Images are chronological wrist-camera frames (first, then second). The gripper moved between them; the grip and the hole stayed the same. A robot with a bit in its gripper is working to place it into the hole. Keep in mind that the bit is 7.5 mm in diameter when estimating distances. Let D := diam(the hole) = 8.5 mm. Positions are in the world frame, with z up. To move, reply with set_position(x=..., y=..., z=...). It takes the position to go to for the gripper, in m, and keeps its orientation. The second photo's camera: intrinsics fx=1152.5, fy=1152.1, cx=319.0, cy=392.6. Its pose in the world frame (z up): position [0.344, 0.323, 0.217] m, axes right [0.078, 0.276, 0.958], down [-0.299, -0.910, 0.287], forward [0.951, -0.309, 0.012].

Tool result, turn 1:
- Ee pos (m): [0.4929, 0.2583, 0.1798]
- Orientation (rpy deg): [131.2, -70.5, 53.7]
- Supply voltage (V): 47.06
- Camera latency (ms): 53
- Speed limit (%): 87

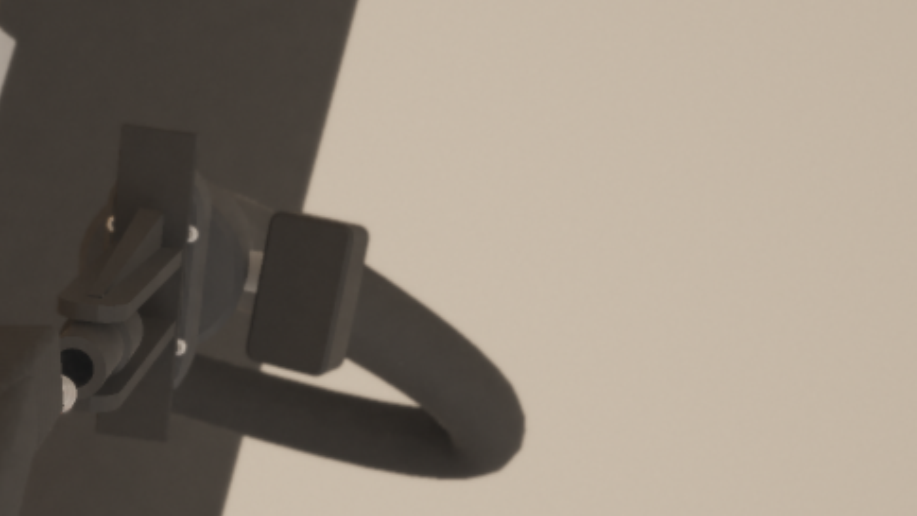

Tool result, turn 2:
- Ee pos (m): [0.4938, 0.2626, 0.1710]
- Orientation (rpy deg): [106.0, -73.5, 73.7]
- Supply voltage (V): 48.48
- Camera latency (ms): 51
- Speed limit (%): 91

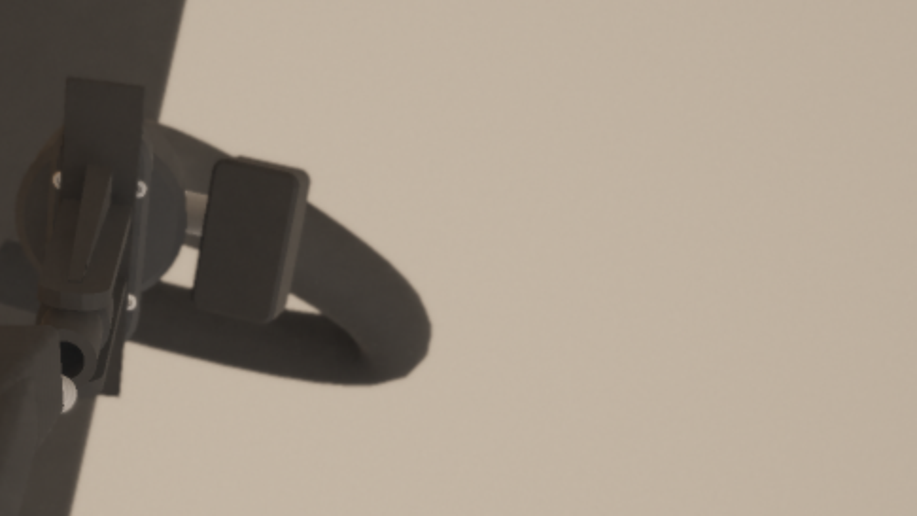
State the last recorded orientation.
[106.0, -73.5, 73.7]

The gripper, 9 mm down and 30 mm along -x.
set_position(x=0.4638, y=0.2626, z=0.1620)
